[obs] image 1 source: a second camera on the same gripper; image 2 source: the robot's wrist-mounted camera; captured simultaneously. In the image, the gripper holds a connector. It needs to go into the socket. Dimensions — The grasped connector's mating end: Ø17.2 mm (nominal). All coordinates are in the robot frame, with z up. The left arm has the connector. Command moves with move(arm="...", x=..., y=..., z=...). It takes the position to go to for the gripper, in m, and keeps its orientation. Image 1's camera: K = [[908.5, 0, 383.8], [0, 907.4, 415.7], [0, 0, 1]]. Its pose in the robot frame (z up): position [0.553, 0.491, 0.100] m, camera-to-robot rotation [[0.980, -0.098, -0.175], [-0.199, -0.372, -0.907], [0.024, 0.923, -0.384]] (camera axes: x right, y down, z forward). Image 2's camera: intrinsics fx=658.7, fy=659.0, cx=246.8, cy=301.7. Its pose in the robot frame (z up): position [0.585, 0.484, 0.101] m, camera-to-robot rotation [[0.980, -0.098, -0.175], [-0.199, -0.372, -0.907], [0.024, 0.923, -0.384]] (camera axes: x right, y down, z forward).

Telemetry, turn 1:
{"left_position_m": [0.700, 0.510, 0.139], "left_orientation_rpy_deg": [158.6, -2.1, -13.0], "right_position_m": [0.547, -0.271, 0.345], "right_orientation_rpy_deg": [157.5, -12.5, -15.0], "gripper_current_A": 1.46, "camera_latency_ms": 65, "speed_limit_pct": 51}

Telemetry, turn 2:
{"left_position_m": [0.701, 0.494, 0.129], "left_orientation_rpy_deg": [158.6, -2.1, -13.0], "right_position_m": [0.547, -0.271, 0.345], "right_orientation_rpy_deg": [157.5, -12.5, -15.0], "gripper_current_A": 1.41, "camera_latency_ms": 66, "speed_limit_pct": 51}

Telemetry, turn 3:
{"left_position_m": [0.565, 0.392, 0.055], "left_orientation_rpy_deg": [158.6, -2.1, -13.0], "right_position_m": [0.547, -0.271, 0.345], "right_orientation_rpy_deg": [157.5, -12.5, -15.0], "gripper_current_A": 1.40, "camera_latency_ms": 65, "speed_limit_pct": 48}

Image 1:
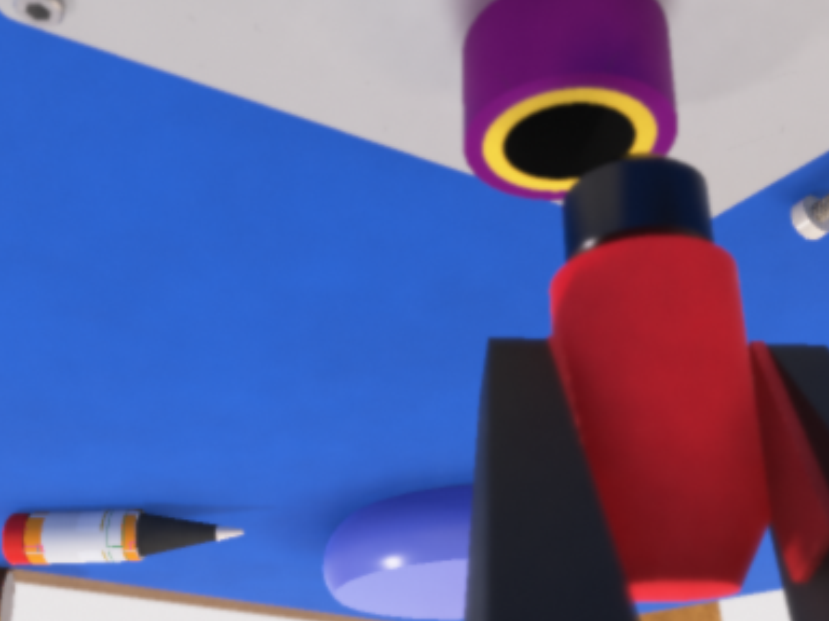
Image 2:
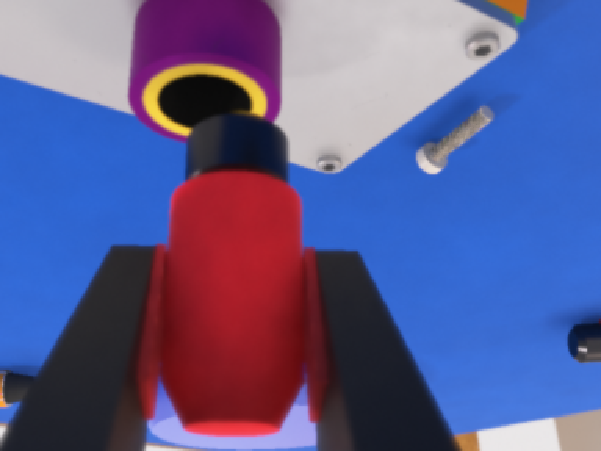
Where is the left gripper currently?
[0.565, 0.392, 0.055]
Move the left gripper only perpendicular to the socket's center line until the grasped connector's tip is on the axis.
move(arm="left", x=0.558, y=0.388, z=0.054)
